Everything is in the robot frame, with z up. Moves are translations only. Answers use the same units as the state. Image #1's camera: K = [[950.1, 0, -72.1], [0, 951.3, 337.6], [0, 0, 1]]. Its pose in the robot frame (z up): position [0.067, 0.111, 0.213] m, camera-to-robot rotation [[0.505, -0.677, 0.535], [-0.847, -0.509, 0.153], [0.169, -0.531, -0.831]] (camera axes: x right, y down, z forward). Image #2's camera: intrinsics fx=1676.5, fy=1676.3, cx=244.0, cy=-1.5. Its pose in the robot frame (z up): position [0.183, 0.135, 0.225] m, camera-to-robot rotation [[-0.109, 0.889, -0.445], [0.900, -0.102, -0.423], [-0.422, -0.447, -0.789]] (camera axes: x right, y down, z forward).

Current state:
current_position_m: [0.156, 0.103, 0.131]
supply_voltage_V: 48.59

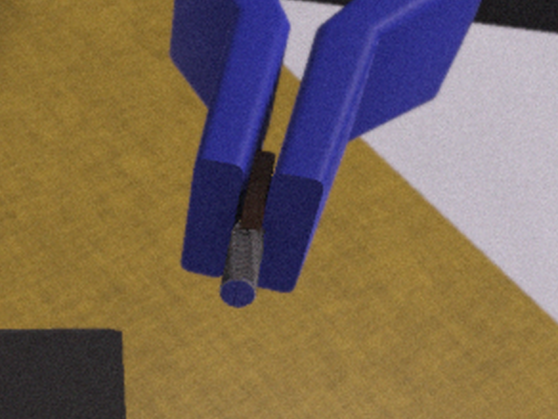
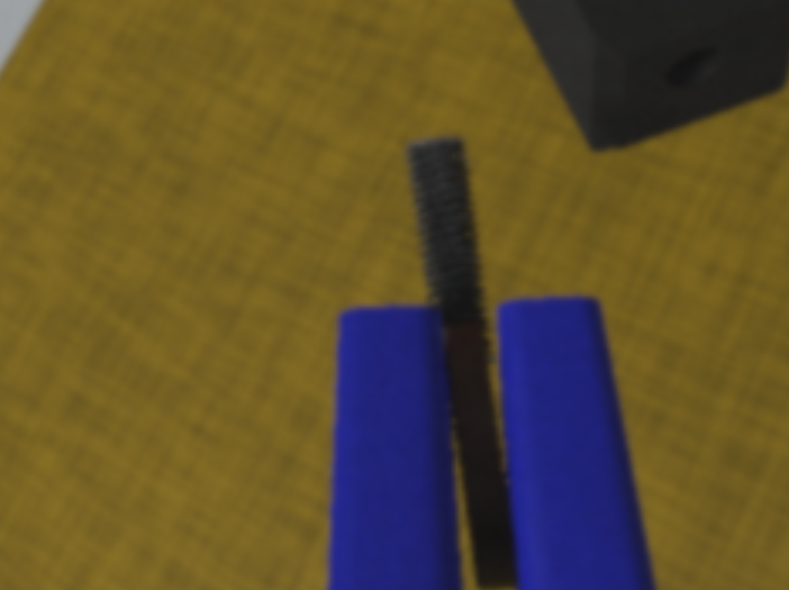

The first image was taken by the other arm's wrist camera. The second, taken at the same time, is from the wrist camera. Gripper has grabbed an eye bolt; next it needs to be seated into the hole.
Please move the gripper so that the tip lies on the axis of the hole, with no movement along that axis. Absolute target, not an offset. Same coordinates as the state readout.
[0.149, 0.117, 0.119]
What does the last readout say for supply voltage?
48.59 V
